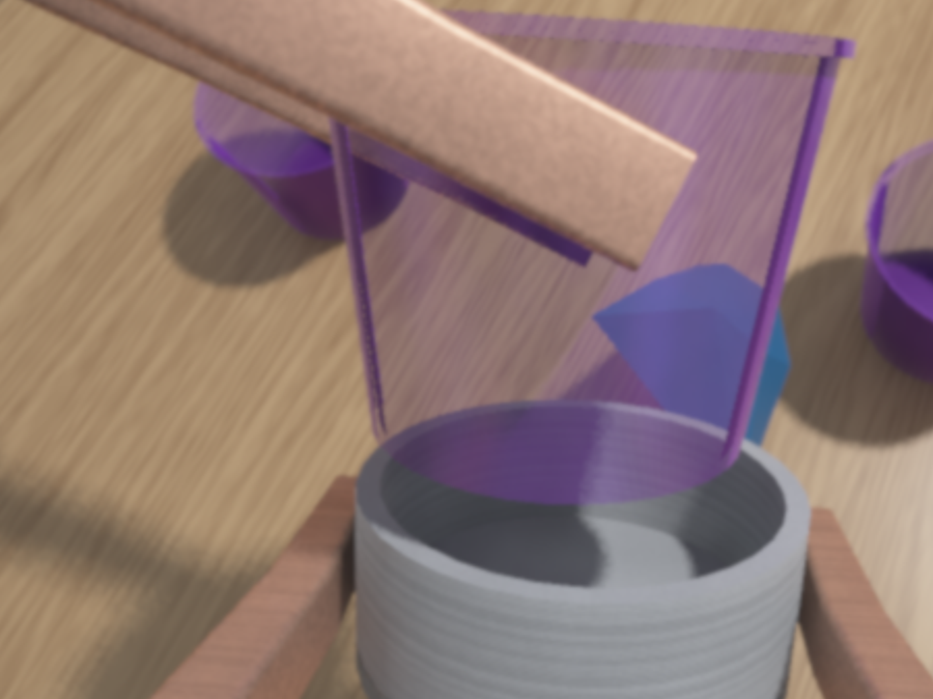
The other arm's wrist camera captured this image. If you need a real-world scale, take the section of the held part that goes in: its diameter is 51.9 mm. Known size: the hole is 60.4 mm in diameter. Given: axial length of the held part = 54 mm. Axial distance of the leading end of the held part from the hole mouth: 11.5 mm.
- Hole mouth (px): (583, 479)
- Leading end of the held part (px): (558, 420)
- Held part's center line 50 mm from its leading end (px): (578, 59)
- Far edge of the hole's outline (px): (586, 407)
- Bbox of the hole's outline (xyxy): [381, 406, 786, 588]
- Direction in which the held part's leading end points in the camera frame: [-0.06, 0.97, 0.24]
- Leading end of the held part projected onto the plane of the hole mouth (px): (553, 494)
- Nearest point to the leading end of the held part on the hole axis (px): (588, 407)
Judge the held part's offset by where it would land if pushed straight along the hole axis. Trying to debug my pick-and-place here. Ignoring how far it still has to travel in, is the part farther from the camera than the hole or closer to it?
Closer
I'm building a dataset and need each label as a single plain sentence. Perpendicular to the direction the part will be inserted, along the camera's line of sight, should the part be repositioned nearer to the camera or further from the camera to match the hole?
It should be repositioned further from the camera.
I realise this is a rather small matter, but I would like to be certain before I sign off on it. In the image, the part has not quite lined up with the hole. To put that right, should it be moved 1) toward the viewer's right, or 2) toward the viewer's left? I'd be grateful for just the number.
1
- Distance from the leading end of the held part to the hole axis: 7 mm
